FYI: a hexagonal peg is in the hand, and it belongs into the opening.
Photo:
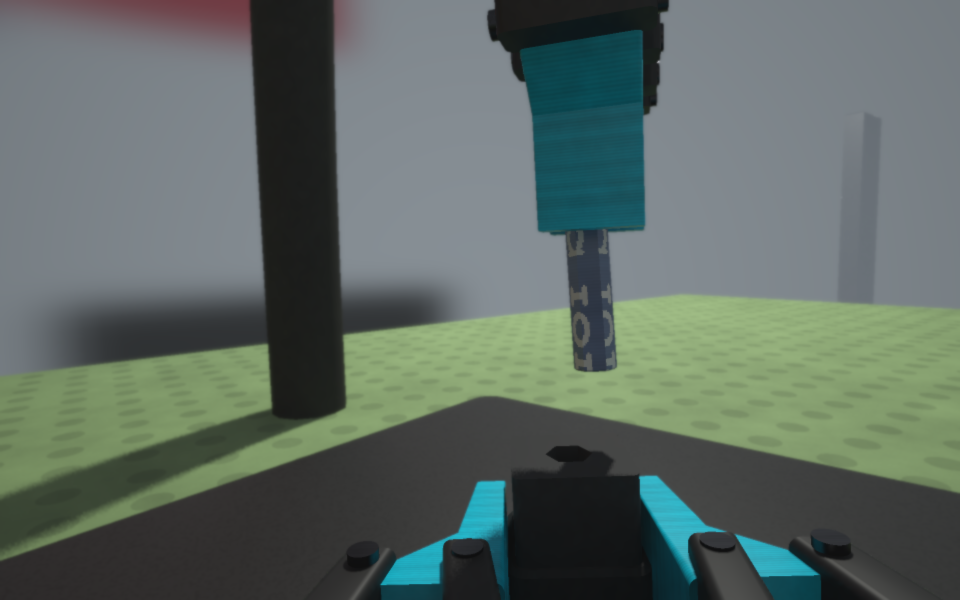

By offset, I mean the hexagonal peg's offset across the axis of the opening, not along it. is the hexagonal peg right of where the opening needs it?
yes

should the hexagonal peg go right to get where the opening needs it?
no

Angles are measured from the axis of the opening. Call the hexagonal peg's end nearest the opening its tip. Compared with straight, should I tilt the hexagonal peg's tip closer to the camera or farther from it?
Farther from the camera.

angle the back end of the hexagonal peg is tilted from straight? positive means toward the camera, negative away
-6°

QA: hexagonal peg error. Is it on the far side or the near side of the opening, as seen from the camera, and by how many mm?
Far side, 8 mm

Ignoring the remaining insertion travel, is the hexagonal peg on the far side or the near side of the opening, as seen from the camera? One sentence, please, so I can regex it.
It is on the far side.
